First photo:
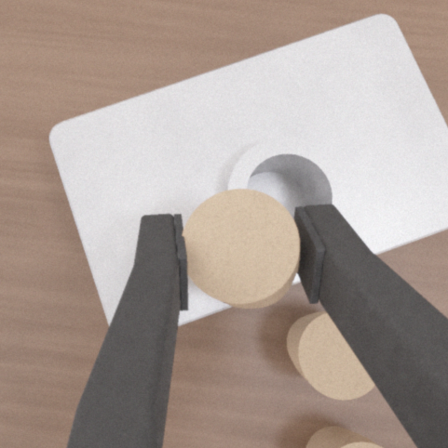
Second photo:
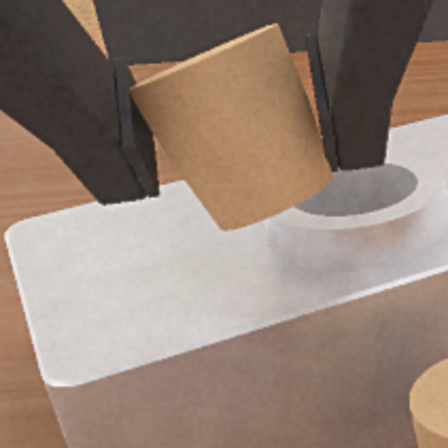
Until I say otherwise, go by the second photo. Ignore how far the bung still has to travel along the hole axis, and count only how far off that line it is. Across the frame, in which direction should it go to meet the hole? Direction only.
right

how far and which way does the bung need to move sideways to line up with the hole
17 mm right

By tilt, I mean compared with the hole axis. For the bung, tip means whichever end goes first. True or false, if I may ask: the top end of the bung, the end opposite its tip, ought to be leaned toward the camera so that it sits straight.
True

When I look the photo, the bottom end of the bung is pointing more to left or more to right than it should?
right

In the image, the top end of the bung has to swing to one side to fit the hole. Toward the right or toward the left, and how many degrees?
Toward the right, 16°

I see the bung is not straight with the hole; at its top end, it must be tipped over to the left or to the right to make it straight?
It must be tipped to the right.

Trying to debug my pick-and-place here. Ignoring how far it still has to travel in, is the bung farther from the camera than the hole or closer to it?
Closer

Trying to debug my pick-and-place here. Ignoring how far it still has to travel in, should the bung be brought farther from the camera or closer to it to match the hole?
Farther
